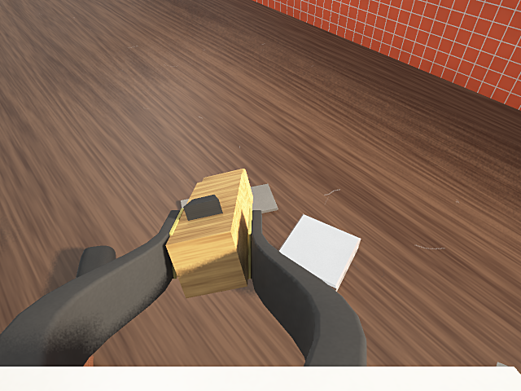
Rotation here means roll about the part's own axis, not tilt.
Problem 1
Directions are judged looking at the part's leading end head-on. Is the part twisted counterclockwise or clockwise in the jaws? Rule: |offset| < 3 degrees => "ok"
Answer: clockwise

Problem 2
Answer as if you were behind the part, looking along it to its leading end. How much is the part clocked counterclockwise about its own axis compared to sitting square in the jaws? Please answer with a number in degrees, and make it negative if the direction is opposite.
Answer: 14

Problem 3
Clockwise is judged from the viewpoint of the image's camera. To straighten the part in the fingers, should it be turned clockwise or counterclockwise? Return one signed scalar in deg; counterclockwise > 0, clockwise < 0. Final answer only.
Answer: -14

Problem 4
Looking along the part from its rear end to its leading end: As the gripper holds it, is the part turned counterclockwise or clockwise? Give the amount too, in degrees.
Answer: counterclockwise, 14 degrees
